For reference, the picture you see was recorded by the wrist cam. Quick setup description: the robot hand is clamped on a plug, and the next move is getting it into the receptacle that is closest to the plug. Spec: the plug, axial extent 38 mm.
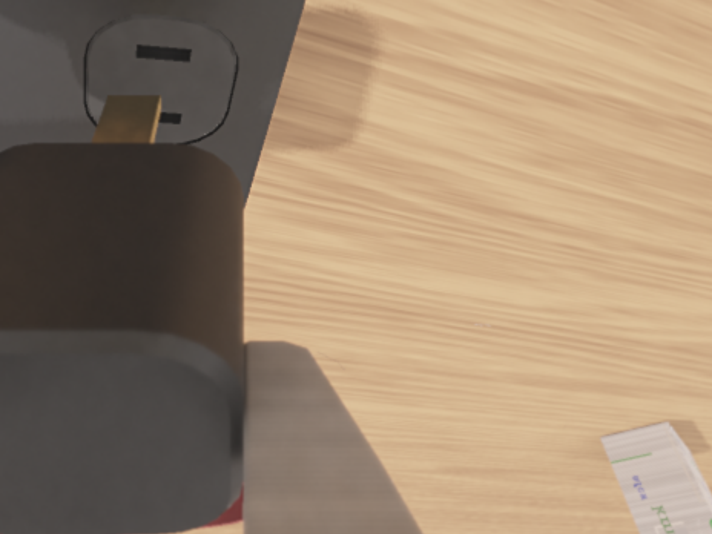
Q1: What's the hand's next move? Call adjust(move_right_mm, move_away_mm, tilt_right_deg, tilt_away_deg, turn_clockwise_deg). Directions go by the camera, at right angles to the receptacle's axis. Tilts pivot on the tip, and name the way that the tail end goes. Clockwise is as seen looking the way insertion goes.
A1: adjust(2.2, 1.1, 5, 14, 9)
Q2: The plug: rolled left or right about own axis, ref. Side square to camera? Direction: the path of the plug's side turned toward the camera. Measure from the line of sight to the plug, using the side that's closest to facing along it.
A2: Left
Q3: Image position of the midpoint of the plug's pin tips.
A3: (139, 141)
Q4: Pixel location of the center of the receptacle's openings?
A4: (159, 86)
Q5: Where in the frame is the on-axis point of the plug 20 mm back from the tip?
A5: (109, 263)
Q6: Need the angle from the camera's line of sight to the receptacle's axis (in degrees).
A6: 46°
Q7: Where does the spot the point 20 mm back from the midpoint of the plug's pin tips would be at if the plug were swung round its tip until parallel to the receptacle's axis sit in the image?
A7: (126, 294)
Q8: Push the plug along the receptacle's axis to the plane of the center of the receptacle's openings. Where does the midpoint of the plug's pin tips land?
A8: (144, 80)
